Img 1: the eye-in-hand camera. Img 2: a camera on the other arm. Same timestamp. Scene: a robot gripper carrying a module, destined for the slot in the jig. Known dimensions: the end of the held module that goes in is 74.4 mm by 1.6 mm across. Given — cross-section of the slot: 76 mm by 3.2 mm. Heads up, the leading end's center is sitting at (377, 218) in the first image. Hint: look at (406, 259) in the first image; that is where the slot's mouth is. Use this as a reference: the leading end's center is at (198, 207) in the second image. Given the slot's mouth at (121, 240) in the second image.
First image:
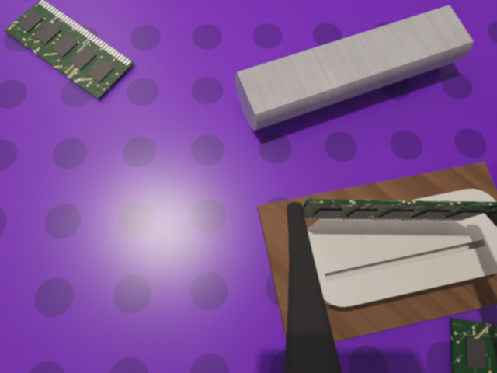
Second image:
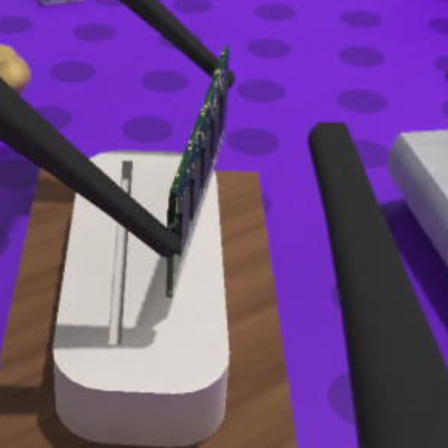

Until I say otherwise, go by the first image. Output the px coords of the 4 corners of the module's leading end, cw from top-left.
(298, 215), (455, 217), (455, 221), (298, 219)

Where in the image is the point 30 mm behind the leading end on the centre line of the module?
(408, 202)

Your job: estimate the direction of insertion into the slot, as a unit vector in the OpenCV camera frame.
[-0.03, 0.28, 0.96]

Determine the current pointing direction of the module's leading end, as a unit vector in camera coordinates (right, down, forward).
[-0.03, 0.28, 0.96]

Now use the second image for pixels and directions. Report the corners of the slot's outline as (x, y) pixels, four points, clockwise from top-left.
(122, 160), (133, 160), (121, 344), (107, 343)

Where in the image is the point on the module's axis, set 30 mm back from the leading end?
(203, 109)

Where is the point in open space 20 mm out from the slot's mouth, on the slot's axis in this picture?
(121, 176)

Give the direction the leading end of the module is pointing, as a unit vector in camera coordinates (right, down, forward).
[0.02, 0.88, 0.47]

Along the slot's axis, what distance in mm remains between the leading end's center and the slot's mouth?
4.6 mm

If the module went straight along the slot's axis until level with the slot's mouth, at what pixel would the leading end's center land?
(198, 221)

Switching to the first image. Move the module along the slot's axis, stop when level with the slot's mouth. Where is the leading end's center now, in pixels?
(373, 220)

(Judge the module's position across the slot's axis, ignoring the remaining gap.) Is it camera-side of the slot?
Yes.

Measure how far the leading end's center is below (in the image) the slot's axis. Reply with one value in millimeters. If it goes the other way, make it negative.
-20.9

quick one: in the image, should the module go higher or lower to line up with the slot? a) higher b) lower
b

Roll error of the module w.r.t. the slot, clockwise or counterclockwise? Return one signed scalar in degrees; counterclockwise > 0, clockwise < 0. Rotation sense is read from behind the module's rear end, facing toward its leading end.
-12.0

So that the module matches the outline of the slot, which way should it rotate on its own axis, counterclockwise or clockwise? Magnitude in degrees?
Counterclockwise, 12.0 degrees

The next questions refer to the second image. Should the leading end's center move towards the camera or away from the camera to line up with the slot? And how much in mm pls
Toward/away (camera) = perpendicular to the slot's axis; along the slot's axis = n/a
Towards, 9.4 mm

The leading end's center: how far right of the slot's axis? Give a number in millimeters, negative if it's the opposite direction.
20.0

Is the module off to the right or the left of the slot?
It's off to the right.
